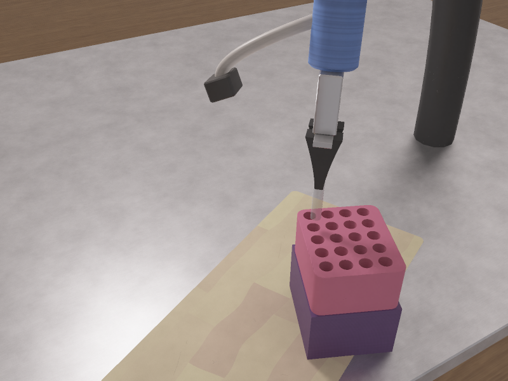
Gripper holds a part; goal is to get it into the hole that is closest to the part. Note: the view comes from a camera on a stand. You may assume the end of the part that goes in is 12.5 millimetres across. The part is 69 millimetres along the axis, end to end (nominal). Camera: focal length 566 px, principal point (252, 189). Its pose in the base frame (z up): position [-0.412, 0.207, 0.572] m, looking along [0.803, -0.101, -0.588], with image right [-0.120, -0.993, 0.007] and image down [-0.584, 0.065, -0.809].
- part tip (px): (315, 218)
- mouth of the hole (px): (313, 227)
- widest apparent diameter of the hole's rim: 13 px
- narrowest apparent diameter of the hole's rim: 8 px
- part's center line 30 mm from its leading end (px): (318, 195)
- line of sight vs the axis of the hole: 50.5 degrees
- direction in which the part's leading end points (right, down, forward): [-0.05, 0.91, 0.42]
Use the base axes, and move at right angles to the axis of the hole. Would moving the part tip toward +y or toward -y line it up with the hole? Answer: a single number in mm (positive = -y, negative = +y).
-1
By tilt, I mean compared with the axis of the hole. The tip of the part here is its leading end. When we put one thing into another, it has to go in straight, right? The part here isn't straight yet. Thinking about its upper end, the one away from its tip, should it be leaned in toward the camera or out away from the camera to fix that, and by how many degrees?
In toward the camera, 11.4 degrees.
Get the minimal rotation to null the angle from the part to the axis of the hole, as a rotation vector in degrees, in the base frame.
[-4, -11, 0]
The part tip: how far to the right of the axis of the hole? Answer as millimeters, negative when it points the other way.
1
